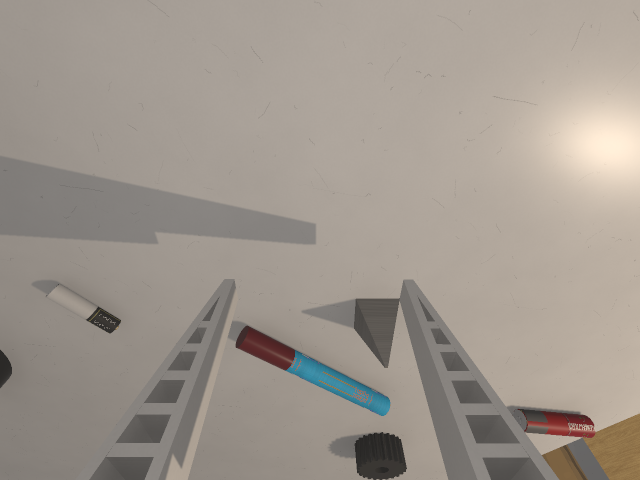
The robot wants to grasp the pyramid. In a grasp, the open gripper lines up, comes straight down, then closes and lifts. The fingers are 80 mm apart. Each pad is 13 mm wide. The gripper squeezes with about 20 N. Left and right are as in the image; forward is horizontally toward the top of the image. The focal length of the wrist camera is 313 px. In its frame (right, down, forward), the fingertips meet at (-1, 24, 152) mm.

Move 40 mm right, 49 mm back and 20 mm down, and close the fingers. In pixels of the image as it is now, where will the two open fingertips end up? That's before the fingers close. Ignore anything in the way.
(318, 325) and (446, 326)

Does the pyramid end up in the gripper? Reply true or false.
true

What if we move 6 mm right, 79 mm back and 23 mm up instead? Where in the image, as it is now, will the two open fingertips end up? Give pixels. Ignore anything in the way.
(259, 421) and (400, 422)

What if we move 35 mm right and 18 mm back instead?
(308, 315) and (462, 316)
